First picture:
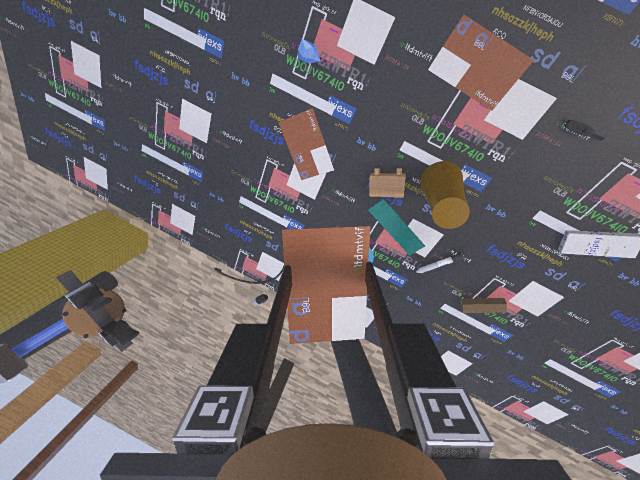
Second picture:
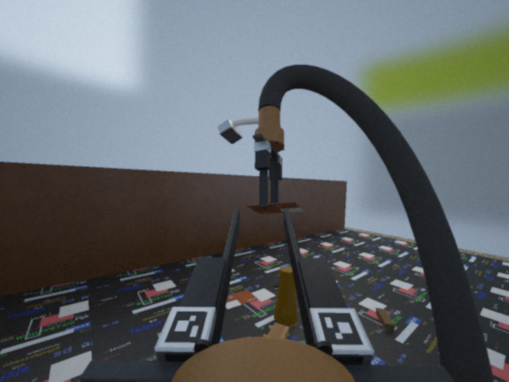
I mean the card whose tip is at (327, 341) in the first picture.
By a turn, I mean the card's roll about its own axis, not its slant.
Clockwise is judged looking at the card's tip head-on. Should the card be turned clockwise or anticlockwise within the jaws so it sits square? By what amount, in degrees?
6° anticlockwise
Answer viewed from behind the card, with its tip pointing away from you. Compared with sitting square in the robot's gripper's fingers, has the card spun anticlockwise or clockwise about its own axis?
Anticlockwise
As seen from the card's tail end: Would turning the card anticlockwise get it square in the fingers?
No
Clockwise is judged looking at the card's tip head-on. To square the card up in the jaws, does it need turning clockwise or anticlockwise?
Anticlockwise
